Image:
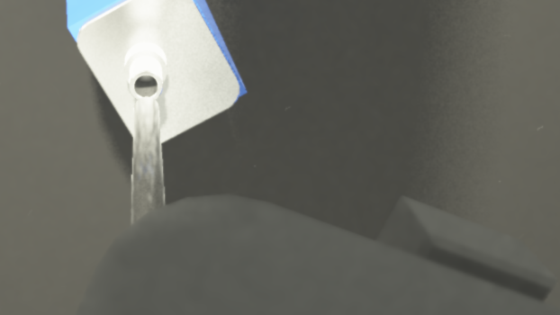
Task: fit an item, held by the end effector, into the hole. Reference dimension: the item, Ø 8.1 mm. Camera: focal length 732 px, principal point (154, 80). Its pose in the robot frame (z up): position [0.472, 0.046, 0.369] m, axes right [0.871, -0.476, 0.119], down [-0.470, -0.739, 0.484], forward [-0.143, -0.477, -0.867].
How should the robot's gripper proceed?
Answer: It's lined up and straight, so push it straight in.

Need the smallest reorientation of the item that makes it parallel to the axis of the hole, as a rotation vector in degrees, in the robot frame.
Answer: [0, 0, 0]

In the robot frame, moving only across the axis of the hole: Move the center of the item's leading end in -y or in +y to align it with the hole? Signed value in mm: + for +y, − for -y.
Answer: 0

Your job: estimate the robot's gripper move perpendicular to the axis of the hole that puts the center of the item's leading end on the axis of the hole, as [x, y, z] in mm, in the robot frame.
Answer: [0.0, 0.0, 0.0]
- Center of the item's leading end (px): (146, 108)
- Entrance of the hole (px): (146, 86)
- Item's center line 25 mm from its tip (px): (147, 139)
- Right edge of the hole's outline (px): (158, 86)
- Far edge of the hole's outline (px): (146, 98)
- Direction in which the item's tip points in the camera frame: [-0.02, -0.32, 0.95]
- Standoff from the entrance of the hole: 21 mm
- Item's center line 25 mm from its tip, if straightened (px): (147, 139)
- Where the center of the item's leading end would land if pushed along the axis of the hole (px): (146, 86)
